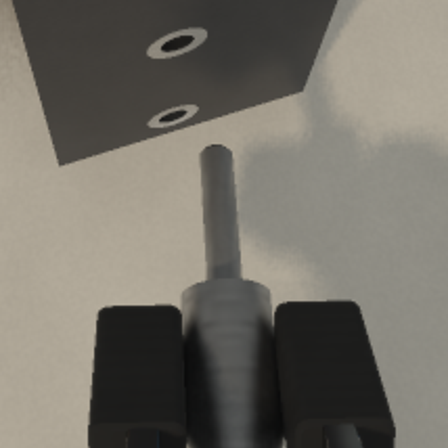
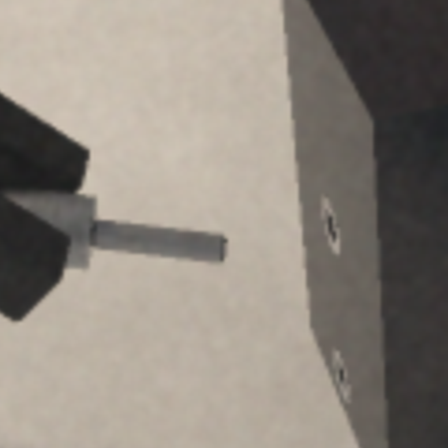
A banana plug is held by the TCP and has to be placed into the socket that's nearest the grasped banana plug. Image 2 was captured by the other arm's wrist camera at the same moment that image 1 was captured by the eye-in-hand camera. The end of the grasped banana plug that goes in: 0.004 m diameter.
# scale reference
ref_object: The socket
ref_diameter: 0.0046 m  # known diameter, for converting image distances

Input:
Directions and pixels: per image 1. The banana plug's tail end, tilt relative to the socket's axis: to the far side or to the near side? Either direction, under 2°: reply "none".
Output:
Near side
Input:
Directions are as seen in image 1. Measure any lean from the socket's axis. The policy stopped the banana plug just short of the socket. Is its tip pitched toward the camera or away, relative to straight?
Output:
Its tip is pitched away from the camera.
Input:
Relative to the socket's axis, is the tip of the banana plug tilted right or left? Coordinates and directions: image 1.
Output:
Right
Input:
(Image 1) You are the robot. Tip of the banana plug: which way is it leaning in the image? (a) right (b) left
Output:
a
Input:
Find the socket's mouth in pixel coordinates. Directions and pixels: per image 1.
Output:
[177, 43]
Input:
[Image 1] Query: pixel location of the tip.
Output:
[215, 150]
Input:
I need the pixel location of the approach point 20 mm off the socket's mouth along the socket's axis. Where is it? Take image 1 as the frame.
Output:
[230, 190]
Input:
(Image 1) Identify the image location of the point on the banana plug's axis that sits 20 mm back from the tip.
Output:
[226, 314]
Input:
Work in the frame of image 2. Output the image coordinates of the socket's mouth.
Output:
[331, 225]
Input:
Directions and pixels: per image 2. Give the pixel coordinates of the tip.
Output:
[225, 249]
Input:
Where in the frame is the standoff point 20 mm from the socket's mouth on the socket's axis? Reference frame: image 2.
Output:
[188, 259]
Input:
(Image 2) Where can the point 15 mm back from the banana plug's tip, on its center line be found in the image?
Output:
[114, 236]
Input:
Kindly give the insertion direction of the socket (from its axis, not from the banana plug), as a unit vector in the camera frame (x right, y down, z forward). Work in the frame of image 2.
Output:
[0.96, -0.21, 0.17]
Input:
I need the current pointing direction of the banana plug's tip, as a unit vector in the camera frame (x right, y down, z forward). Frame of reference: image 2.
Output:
[0.99, 0.12, 0.07]
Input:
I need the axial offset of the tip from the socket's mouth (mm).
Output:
15
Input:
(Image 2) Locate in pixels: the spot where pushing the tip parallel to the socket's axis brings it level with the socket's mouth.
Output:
[331, 224]
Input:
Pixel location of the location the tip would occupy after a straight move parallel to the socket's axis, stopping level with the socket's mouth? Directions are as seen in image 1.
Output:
[177, 42]
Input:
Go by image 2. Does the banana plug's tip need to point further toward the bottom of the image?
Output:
No
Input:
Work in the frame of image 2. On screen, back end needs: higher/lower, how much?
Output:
Lower, 20°
